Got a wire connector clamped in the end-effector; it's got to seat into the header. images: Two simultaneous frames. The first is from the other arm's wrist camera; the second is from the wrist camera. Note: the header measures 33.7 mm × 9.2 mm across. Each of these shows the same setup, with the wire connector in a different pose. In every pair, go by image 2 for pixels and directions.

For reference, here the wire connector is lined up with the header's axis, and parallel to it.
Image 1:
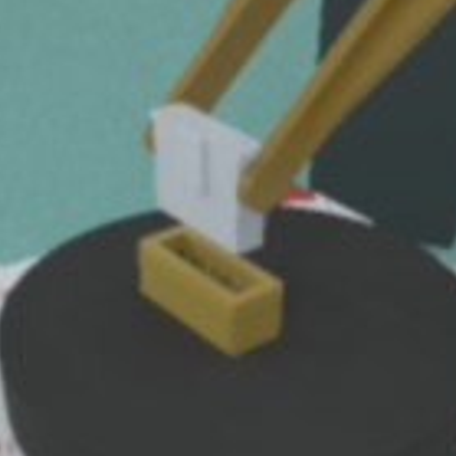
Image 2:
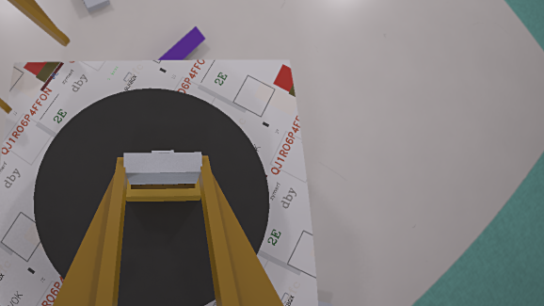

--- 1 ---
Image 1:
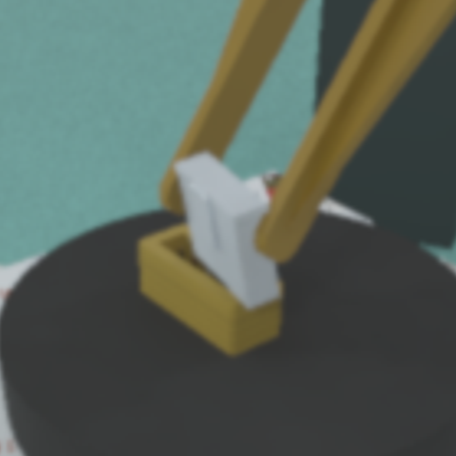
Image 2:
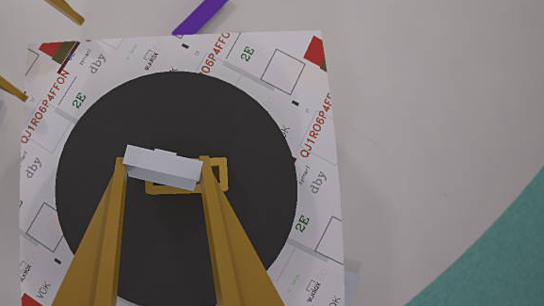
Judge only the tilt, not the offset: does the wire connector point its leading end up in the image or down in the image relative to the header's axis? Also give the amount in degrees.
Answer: 9 degrees down

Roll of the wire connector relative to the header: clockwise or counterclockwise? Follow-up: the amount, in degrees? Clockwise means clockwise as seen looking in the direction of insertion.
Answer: 14 degrees clockwise

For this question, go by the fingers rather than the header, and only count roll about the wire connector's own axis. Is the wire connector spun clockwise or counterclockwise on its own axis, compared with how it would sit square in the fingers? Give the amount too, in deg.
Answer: 14 degrees clockwise

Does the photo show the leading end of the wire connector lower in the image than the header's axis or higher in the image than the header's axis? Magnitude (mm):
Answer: 0.2 mm lower

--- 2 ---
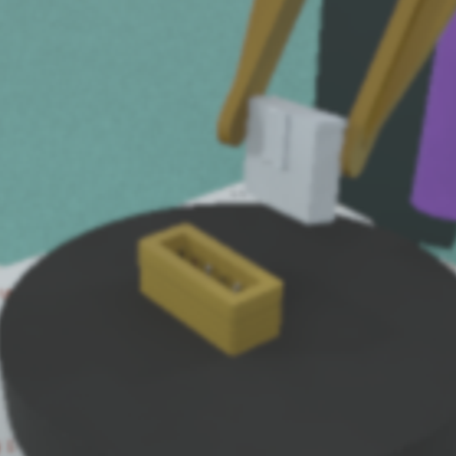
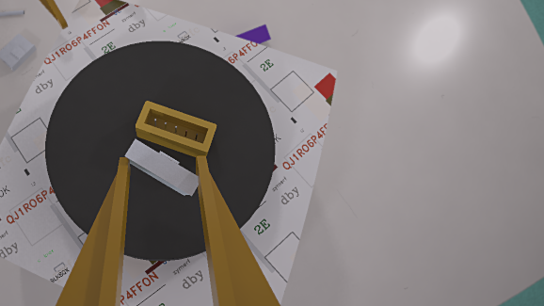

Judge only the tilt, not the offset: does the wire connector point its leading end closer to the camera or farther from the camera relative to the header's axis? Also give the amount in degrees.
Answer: 10 degrees farther

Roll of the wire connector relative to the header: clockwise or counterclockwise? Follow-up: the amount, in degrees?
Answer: 10 degrees clockwise

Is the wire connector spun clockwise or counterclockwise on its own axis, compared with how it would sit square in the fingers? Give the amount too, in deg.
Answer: 32 degrees clockwise

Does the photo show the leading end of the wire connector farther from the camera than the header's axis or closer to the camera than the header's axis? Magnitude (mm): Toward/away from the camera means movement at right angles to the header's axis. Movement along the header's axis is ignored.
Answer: 27.3 mm closer

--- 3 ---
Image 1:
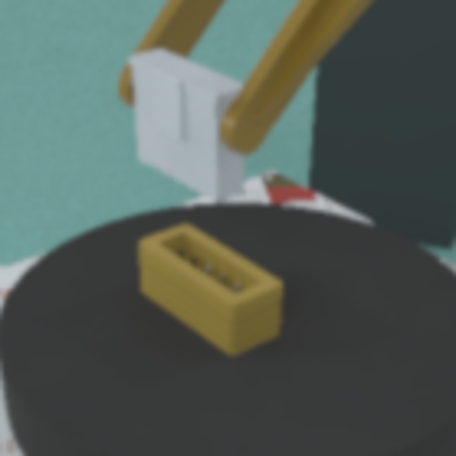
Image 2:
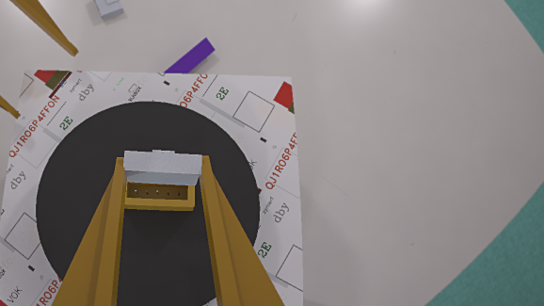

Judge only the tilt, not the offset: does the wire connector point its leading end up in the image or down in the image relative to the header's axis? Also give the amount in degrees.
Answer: 0 degrees

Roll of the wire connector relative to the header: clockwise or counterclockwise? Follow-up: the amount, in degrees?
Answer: 1 degree clockwise

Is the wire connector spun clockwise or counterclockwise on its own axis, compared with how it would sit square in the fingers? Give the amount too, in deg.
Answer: 4 degrees clockwise

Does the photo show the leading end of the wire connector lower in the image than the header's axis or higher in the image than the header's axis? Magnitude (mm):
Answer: 3.0 mm higher
